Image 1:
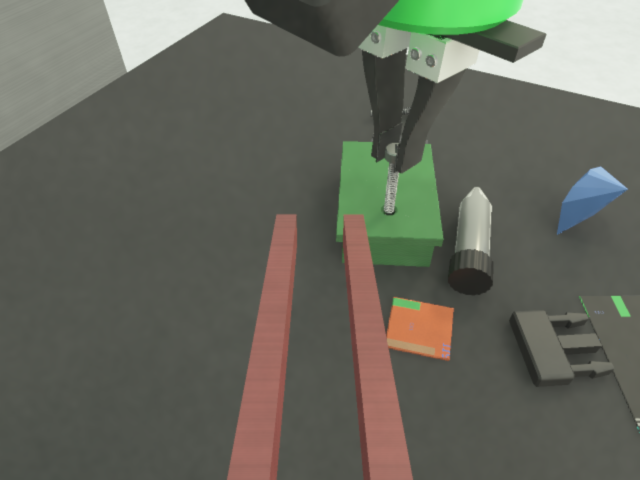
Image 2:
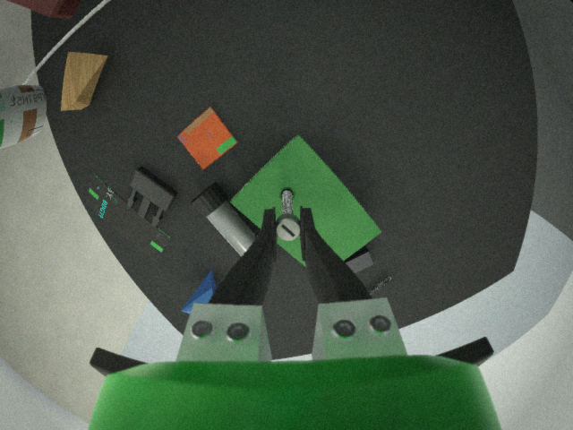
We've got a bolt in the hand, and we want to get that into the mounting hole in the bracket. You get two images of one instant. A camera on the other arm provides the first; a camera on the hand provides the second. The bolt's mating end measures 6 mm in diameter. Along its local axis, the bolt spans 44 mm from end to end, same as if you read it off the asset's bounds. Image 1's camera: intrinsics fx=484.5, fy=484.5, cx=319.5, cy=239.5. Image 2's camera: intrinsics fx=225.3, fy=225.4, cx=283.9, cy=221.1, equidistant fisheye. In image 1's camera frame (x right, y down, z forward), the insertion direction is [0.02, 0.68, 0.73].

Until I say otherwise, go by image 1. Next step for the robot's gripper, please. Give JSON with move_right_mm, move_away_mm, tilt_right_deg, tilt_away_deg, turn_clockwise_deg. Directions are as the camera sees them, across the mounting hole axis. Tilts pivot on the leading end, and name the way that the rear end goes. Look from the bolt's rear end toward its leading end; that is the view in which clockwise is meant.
{"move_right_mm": 0.2, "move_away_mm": 0.3, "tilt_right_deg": 0, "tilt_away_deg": 0, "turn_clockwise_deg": 0}
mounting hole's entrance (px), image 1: x=389, y=209
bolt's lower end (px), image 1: x=388, y=209
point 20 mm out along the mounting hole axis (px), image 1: x=392, y=183
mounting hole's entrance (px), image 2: x=287, y=194
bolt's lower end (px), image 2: x=287, y=194
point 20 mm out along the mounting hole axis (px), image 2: x=287, y=208
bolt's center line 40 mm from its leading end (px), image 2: x=288, y=226
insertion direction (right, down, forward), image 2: [0.00, -0.47, 0.88]
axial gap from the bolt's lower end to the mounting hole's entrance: 0.2 mm
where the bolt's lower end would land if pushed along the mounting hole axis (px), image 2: x=287, y=194
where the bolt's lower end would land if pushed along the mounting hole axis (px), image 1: x=388, y=210
